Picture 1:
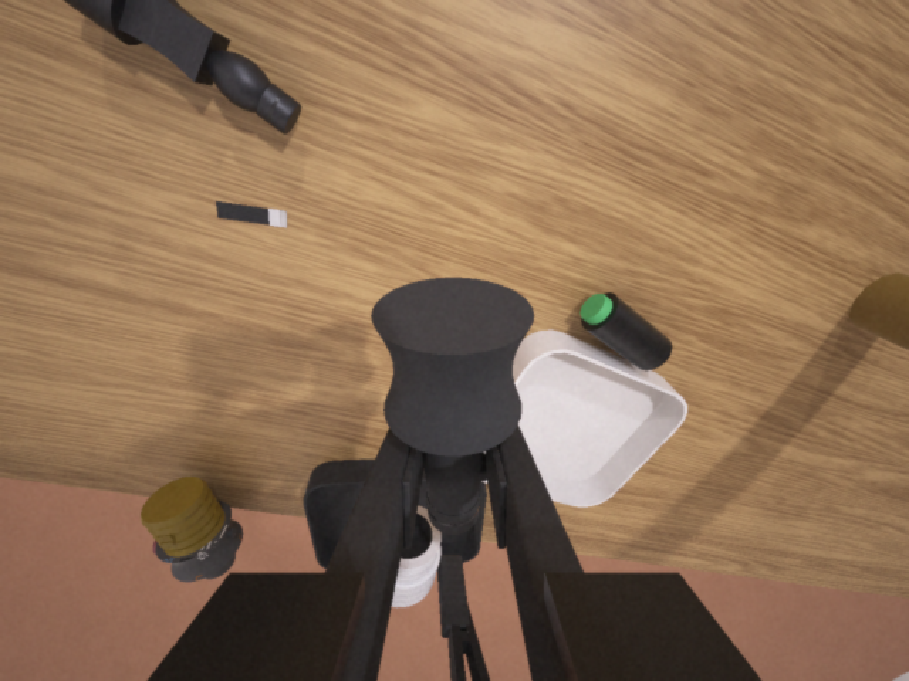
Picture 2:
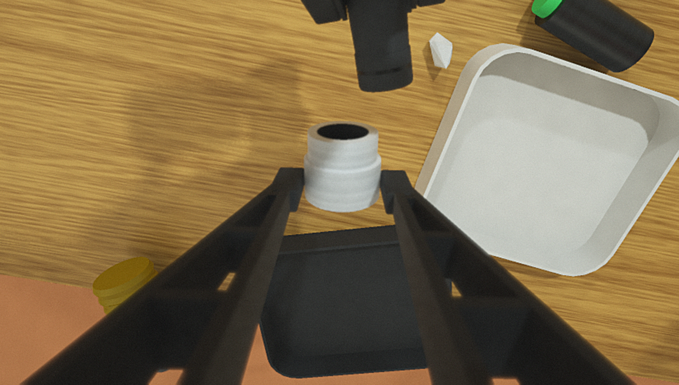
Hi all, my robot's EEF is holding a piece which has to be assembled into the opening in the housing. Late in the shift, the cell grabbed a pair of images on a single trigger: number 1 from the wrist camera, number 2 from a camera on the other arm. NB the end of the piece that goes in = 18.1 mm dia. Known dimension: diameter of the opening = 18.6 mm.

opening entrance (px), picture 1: (408, 533)
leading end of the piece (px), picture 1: (453, 511)
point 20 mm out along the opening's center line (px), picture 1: (414, 500)
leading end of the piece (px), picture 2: (386, 84)
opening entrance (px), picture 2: (342, 131)
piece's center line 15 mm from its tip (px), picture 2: (380, 38)
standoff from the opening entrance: 16.9 mm
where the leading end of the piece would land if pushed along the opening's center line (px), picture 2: (383, 133)
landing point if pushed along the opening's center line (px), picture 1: (445, 538)
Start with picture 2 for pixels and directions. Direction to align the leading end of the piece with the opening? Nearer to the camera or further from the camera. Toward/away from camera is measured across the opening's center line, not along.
further
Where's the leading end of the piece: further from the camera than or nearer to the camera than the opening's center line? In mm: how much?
0.9 mm nearer
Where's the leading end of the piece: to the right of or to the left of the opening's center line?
right
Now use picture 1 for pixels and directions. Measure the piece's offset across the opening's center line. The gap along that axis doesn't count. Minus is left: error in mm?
14.1 mm
